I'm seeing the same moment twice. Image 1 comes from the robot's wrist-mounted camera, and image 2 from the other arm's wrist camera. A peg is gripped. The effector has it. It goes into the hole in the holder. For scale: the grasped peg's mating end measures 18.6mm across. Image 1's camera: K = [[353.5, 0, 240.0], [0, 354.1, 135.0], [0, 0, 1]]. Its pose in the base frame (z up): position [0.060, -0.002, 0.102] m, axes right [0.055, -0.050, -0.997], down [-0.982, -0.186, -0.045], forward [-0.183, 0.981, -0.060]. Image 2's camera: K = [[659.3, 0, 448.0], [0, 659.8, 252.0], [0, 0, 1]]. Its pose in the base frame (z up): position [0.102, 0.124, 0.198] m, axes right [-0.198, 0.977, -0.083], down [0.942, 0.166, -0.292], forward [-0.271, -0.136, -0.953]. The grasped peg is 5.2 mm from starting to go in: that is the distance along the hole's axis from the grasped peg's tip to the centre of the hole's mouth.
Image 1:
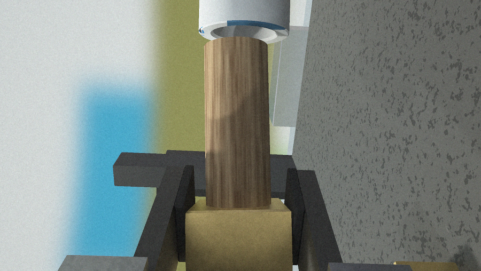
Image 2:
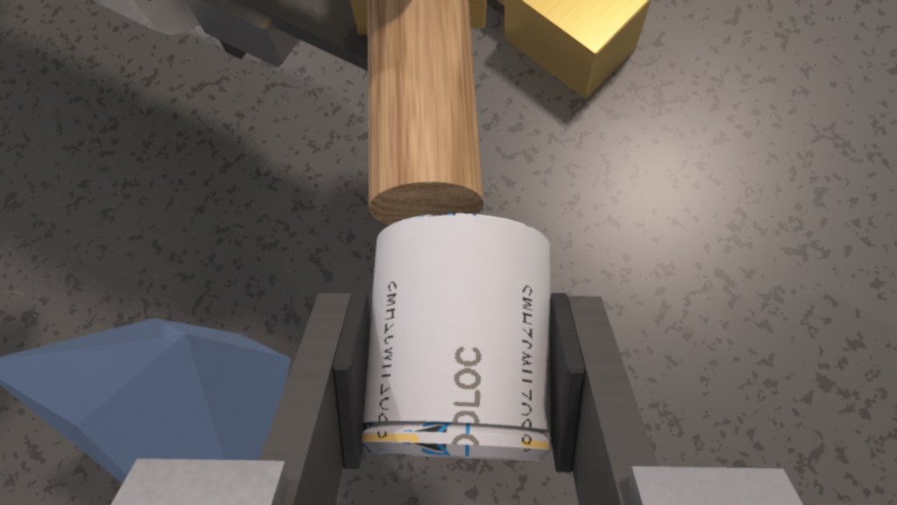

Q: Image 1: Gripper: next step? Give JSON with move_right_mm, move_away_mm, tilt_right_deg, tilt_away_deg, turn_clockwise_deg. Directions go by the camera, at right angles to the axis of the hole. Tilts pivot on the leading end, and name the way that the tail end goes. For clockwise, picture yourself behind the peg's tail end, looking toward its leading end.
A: {"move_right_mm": 2.3, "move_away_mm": 6.1, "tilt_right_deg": -3, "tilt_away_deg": 5, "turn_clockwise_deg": 0}
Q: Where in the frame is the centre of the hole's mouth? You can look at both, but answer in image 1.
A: (243, 34)
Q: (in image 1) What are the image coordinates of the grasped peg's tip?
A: (236, 47)
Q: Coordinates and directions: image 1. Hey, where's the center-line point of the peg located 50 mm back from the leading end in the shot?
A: (238, 220)
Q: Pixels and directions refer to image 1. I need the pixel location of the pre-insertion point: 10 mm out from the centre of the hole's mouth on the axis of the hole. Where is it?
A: (243, 67)
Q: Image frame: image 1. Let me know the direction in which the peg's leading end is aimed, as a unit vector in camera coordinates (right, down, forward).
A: [-0.02, -1.00, 0.06]
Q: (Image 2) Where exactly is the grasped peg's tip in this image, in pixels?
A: (426, 207)
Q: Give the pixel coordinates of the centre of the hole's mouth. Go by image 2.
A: (463, 243)
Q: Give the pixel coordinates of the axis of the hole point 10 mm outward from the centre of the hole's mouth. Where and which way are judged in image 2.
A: (465, 187)
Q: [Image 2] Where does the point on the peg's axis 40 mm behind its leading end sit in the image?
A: (418, 9)
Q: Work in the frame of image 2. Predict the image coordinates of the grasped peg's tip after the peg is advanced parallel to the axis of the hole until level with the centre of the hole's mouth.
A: (424, 238)
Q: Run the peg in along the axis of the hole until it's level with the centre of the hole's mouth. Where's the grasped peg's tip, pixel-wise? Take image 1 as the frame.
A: (236, 29)
